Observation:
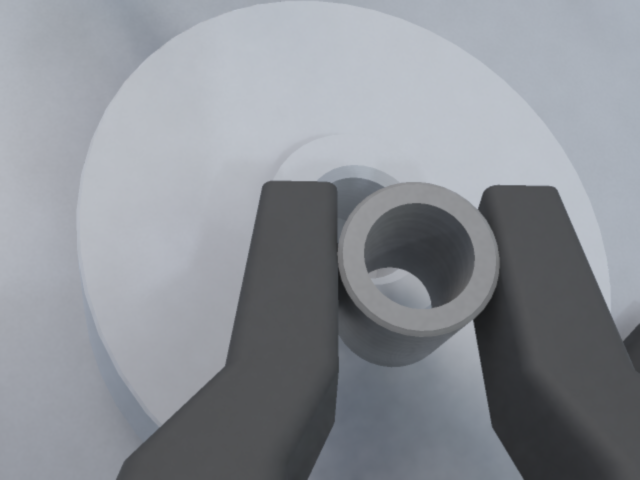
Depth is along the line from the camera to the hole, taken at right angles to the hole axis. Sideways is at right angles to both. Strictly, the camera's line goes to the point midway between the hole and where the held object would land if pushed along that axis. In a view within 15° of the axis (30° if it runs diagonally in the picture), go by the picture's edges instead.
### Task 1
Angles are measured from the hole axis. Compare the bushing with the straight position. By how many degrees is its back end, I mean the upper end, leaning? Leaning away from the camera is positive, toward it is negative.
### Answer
-16°
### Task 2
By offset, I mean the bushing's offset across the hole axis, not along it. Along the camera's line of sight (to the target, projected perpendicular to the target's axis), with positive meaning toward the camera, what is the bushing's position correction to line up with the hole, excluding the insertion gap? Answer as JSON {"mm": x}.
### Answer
{"mm": -11.8}
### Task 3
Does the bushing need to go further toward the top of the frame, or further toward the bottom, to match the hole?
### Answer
Further toward the top
